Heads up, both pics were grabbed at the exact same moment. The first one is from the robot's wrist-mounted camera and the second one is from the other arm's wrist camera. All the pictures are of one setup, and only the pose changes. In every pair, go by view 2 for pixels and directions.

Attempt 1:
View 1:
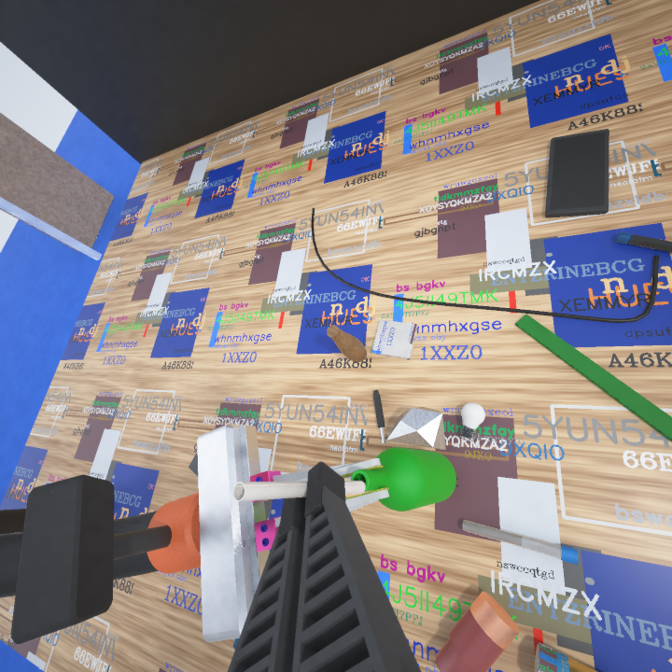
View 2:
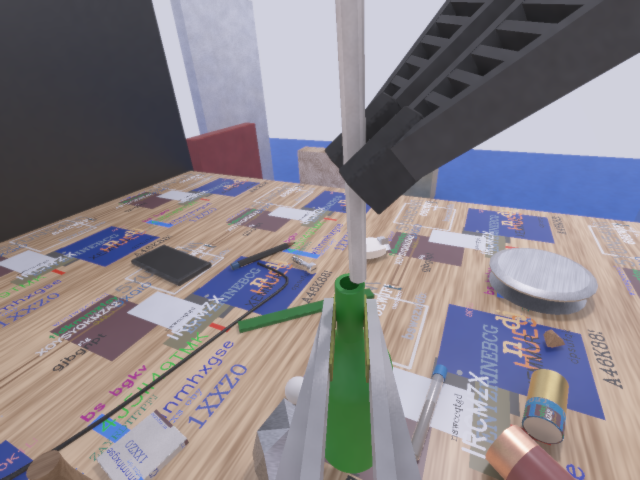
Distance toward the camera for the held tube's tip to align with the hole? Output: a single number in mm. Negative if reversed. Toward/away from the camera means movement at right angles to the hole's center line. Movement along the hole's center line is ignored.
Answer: 0.8

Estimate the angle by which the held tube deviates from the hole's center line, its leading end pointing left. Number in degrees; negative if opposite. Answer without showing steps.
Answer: -2
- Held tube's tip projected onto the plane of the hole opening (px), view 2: (358, 281)
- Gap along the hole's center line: 2.2 mm

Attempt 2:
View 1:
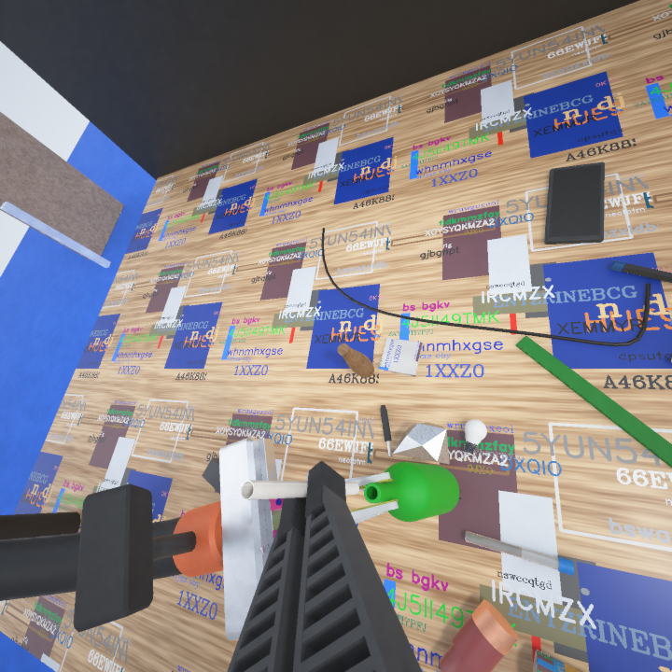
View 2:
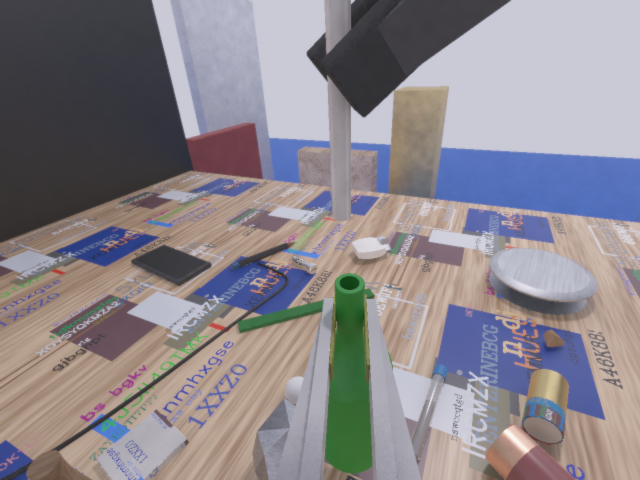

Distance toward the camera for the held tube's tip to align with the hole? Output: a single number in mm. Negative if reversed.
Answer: 3.8

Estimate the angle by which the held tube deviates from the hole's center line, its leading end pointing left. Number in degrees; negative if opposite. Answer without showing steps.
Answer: 0
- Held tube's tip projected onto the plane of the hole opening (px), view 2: (343, 276)
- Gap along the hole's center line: 28.7 mm

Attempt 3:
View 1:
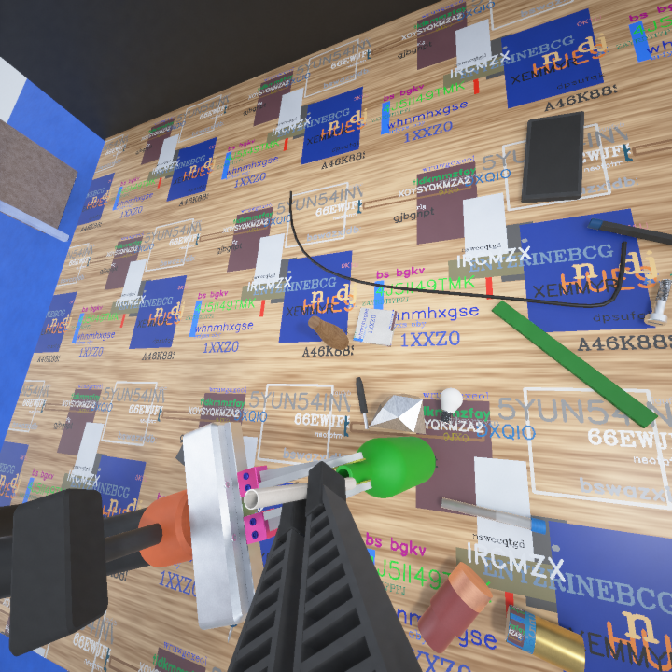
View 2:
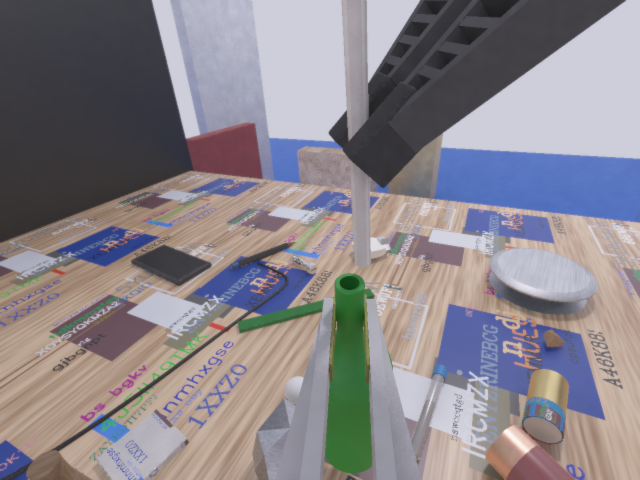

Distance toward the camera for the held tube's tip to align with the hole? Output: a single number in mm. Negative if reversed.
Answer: 6.6

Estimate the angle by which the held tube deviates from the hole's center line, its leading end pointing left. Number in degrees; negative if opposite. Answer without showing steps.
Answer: -2
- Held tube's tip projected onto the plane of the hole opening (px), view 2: (362, 271)
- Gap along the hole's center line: 5.0 mm

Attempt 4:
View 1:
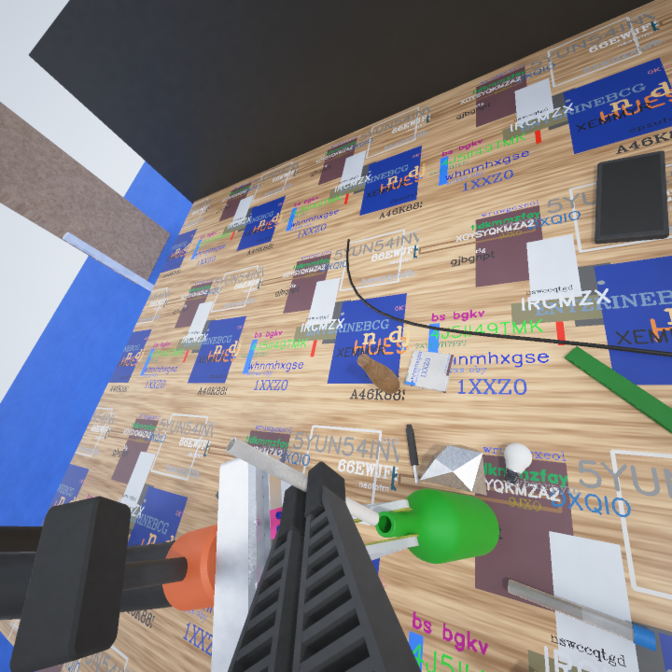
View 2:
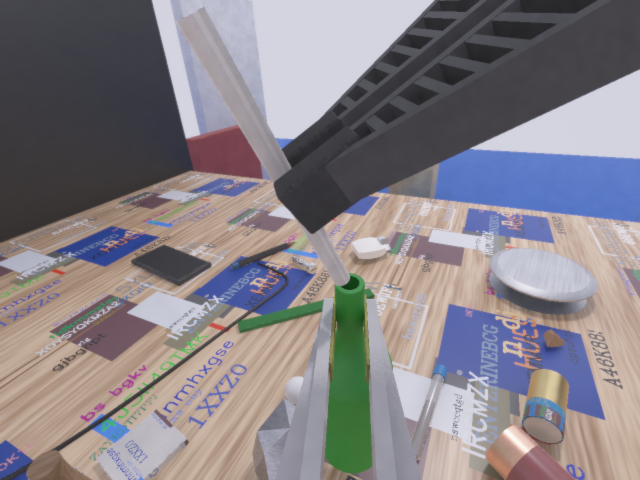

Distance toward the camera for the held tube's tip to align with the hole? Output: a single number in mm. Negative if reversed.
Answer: -2.7

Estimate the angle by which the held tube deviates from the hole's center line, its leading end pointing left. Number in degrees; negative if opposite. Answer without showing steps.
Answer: -19
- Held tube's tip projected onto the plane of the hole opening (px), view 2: (342, 287)
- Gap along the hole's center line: 4.7 mm

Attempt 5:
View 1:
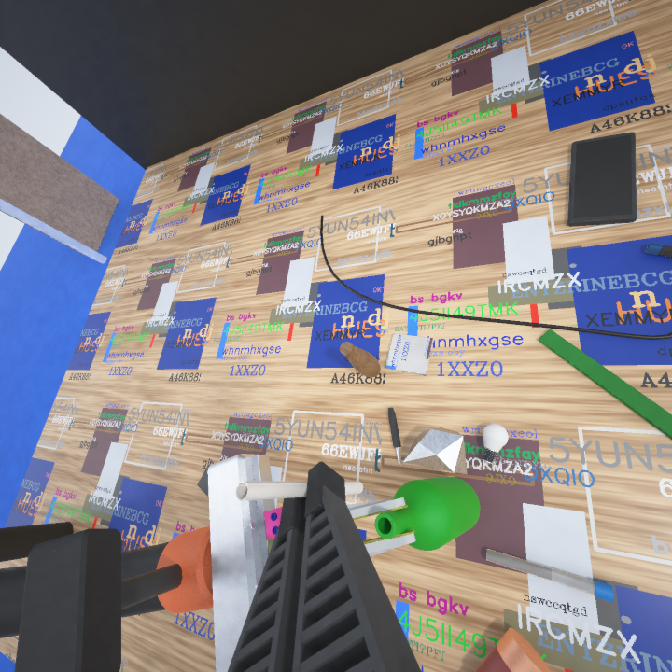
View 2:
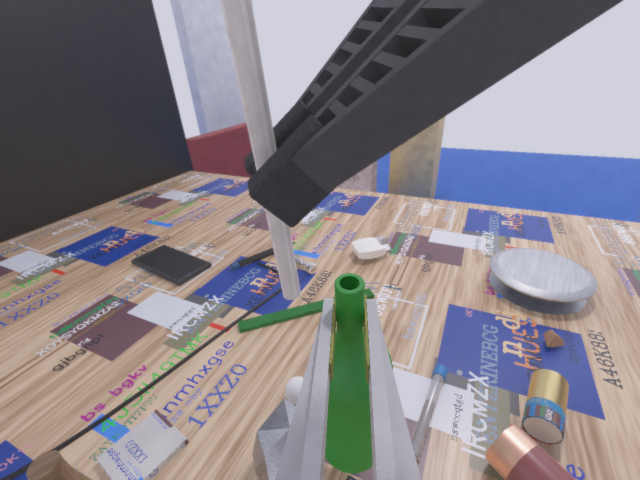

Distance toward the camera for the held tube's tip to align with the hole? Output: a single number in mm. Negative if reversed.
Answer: -6.0

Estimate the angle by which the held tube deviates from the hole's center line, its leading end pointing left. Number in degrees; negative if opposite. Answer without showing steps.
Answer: -1
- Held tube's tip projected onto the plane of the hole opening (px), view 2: (292, 298)
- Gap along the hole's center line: 2.8 mm

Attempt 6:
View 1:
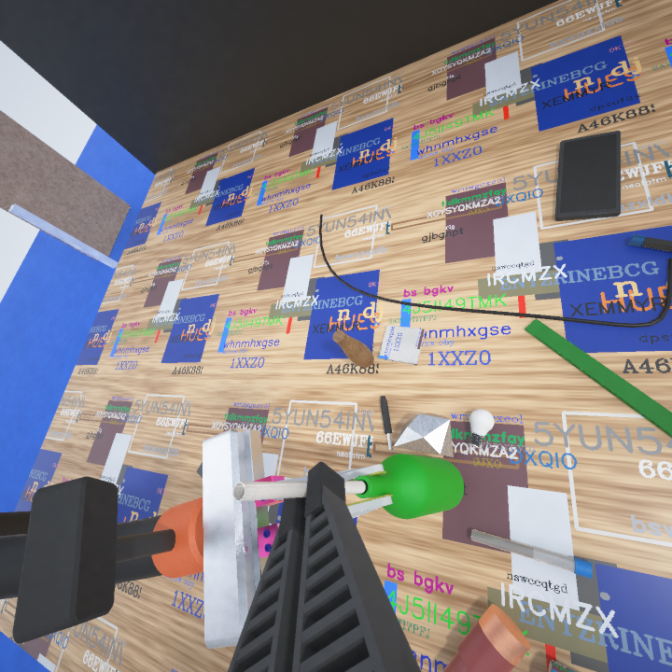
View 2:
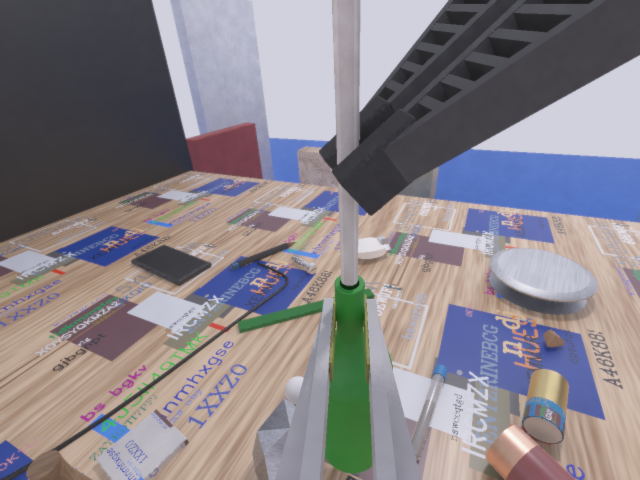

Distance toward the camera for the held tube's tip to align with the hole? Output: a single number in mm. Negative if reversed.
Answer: 0.0

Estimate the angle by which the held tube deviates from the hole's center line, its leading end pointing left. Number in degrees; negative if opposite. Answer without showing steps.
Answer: 0
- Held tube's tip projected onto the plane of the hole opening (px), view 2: (349, 282)
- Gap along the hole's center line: 1.6 mm
